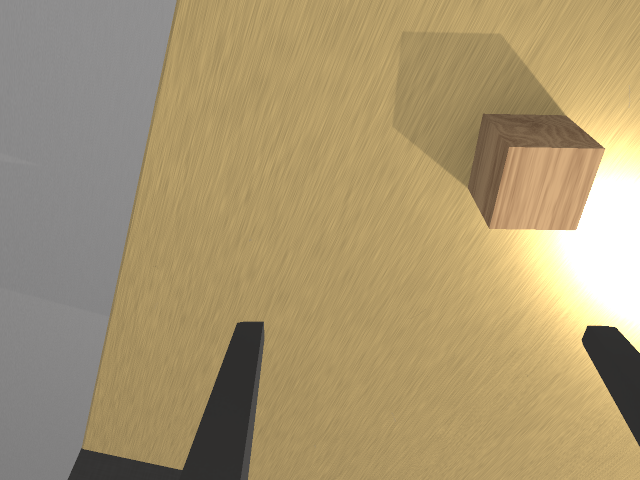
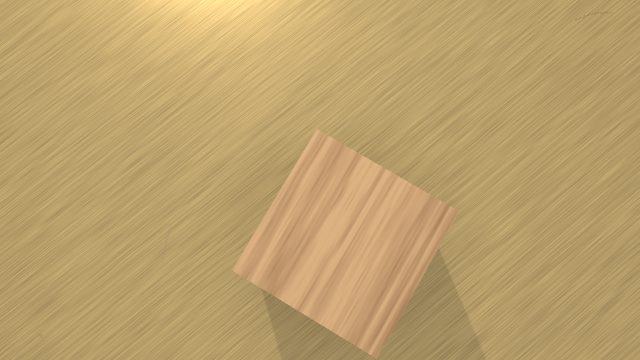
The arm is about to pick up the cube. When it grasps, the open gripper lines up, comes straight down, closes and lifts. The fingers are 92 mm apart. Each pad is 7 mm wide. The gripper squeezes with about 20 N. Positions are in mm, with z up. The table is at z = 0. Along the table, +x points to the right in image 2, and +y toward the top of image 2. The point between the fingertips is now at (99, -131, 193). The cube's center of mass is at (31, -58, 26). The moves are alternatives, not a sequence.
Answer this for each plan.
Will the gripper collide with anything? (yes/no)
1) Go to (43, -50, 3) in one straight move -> yes
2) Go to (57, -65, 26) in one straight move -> yes
